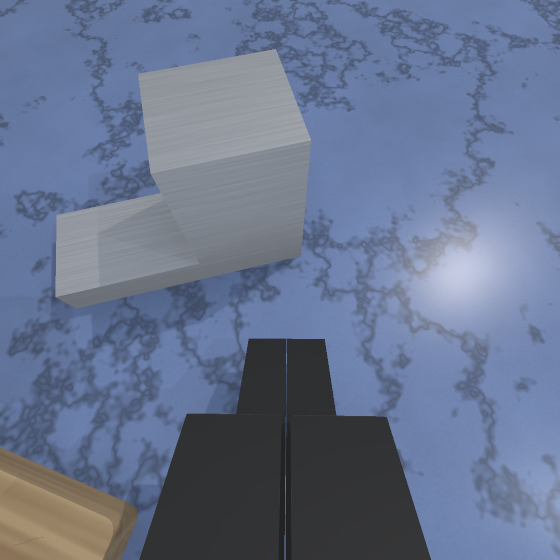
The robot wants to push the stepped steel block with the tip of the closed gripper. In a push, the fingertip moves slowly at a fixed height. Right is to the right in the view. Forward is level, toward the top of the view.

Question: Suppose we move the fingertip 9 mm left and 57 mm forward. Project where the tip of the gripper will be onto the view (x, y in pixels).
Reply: (263, 218)

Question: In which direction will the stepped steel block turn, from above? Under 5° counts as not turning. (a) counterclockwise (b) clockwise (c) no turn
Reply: a

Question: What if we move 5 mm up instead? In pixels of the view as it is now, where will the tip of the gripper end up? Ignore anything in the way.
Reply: (286, 355)

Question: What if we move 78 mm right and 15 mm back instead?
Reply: (526, 405)

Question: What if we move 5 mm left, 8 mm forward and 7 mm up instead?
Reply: (271, 329)
